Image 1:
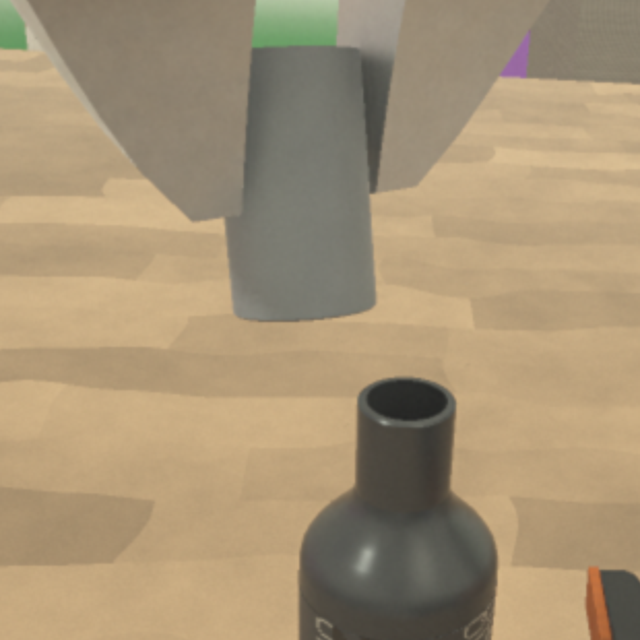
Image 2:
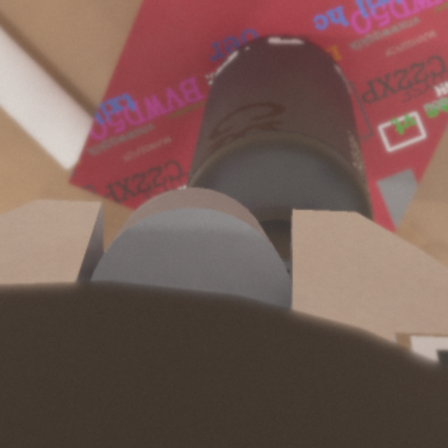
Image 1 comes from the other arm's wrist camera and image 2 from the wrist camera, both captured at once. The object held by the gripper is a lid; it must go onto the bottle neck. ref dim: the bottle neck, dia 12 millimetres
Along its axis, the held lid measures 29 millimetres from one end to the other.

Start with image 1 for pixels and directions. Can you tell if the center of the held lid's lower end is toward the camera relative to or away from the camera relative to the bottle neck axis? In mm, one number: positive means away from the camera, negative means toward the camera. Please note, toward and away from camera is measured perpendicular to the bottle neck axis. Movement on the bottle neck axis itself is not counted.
3
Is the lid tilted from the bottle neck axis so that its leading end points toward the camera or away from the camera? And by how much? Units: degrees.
16° toward
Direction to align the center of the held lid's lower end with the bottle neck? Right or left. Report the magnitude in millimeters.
12 mm right
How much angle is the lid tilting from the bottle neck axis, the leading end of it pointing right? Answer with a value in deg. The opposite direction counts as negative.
5
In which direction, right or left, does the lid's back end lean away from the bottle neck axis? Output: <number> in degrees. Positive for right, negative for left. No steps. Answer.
-5
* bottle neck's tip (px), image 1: x=407, y=399
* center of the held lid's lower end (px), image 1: x=305, y=309
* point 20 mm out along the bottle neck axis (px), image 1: x=414, y=243
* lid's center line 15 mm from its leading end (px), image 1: x=295, y=179
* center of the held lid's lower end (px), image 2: x=191, y=267
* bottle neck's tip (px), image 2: x=274, y=307
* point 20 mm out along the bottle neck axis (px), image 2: x=272, y=396
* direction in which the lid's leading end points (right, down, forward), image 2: [-0.08, 0.00, 1.00]
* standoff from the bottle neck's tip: 10 mm
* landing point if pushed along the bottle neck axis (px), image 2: x=198, y=231
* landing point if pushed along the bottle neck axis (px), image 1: x=306, y=385
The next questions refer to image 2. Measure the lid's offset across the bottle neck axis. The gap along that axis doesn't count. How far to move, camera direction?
8 mm away from the camera.
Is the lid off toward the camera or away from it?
toward
